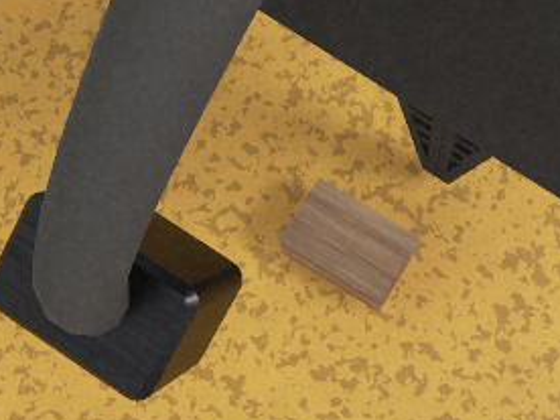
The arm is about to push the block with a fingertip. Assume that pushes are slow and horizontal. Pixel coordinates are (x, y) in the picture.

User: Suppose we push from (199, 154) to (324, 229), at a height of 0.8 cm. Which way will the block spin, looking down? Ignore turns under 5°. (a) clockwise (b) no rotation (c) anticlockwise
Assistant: b
